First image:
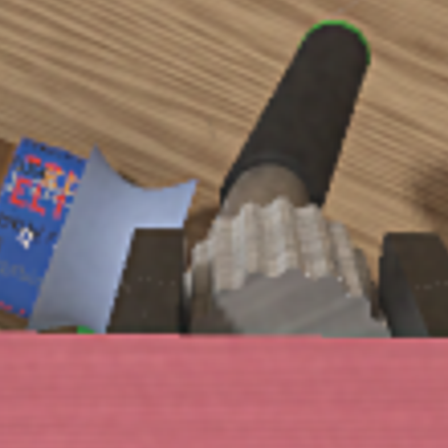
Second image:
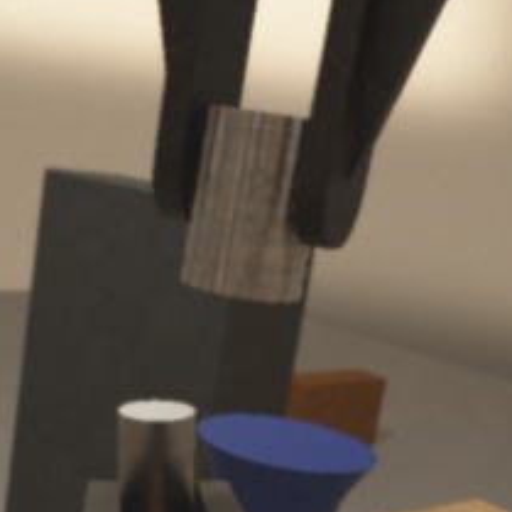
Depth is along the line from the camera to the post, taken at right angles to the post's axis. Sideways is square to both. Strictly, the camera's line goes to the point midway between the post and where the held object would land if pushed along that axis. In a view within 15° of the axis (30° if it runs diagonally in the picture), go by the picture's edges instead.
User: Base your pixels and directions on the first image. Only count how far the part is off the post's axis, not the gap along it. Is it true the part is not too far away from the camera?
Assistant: Yes

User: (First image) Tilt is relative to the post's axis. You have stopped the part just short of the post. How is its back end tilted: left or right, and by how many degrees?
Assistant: Right, 6.5°

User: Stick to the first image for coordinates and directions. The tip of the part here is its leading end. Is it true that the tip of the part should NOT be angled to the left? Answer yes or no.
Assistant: yes

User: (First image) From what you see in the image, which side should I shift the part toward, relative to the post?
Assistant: The left

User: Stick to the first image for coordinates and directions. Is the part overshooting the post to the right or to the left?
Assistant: right

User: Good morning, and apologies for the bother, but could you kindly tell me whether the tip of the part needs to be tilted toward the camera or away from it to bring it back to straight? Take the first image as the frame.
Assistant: Toward

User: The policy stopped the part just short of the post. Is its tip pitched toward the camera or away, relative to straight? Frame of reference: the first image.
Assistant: Its tip is pitched away from the camera.

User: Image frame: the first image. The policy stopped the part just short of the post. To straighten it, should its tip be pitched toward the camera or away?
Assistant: Its tip should be pitched toward the camera.
